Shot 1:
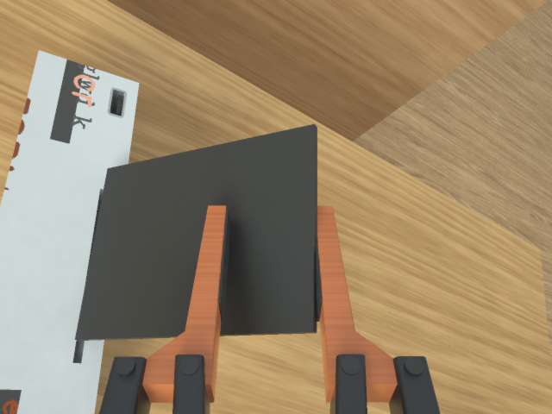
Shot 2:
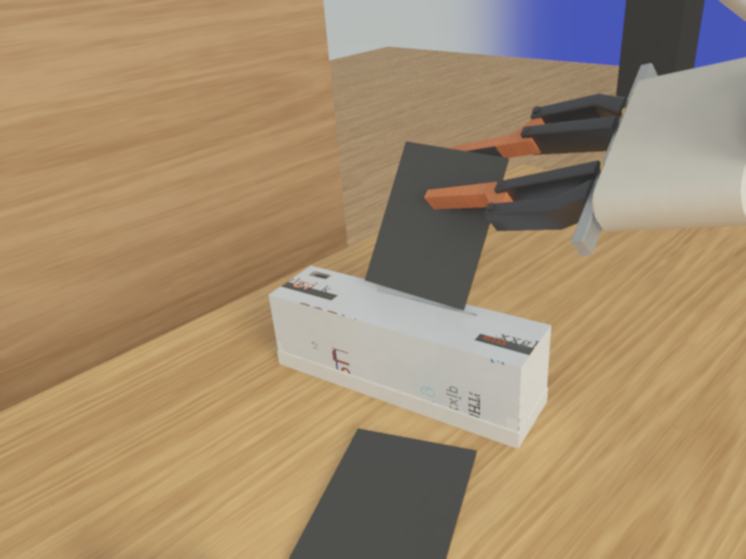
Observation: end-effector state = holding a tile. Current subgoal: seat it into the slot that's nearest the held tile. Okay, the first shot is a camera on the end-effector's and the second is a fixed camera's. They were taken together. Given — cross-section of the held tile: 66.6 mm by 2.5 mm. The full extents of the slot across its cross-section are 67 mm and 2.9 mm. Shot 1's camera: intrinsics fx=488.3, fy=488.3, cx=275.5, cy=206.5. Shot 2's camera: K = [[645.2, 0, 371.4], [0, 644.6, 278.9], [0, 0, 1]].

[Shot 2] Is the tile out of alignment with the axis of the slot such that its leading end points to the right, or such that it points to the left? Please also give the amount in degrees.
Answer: 19° left
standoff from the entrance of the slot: 3 mm
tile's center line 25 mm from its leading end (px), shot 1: [147, 242]
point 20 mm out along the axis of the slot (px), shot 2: [422, 271]
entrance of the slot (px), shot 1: [91, 269]
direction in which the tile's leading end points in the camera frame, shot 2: [-0.28, 0.96, 0.01]
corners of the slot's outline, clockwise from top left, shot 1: [100, 188], [107, 190], [81, 363], [72, 362]

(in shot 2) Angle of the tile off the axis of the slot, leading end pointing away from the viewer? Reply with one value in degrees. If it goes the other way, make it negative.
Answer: -29

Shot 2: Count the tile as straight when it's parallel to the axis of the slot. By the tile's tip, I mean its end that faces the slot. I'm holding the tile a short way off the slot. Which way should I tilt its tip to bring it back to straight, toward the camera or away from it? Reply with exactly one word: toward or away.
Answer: away
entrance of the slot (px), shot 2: [423, 301]

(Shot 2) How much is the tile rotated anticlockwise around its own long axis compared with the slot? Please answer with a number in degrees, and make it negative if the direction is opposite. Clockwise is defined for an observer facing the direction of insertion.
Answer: -1
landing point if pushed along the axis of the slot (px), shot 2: [412, 299]
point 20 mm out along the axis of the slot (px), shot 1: [104, 255]
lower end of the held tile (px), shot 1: [94, 249]
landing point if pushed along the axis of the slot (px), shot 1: [92, 251]
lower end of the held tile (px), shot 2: [412, 295]

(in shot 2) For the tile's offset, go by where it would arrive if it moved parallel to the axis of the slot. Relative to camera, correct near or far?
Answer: Near

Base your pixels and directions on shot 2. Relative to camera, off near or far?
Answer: Far
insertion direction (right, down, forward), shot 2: [0.07, 0.88, 0.48]
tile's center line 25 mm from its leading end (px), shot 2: [424, 254]
